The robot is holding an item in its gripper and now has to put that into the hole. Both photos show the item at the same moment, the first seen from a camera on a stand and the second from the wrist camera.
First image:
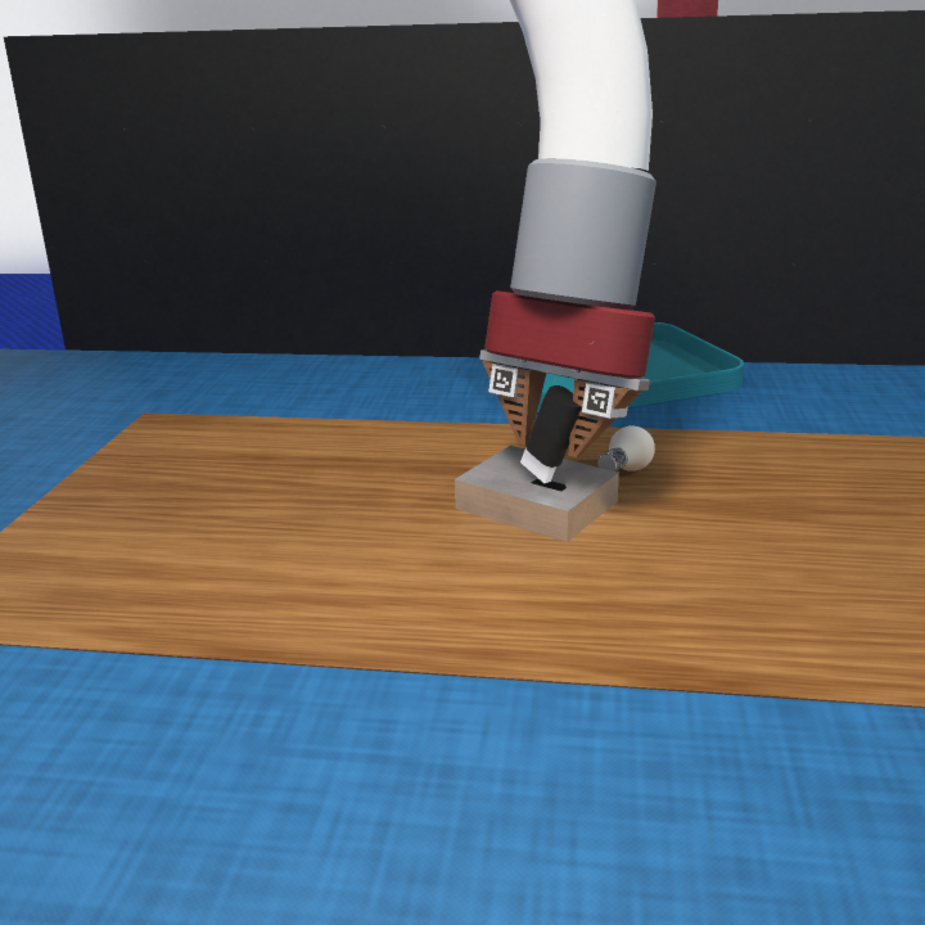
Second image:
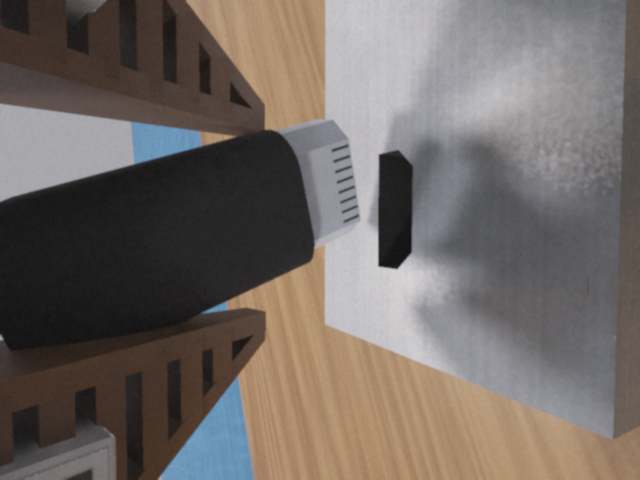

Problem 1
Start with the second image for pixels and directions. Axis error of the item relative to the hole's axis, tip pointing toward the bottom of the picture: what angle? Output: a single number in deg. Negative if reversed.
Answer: -20
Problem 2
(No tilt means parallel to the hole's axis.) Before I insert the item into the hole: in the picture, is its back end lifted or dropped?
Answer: Dropped
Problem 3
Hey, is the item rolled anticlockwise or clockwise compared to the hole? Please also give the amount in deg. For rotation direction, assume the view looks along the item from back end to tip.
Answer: Clockwise, 12°
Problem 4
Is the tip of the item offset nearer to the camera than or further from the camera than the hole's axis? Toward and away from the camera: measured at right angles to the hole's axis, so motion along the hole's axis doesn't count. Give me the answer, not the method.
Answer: Further
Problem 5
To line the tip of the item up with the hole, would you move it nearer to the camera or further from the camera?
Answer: Nearer
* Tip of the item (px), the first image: x=537, y=471
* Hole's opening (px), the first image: x=549, y=484
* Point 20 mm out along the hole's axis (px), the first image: x=550, y=452
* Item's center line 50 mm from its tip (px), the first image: x=564, y=400
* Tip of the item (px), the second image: x=340, y=178
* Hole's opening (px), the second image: x=394, y=210
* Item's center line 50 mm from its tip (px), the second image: x=24, y=294
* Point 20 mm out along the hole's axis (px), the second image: x=296, y=207
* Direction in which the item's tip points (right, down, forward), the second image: [0.81, -0.36, 0.47]
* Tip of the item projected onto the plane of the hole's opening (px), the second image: x=378, y=180
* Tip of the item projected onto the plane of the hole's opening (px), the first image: x=537, y=485
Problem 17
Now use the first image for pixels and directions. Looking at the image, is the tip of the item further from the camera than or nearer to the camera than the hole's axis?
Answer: Nearer
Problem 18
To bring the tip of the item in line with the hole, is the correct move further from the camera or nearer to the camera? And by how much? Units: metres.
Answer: Further, 0.0010 m
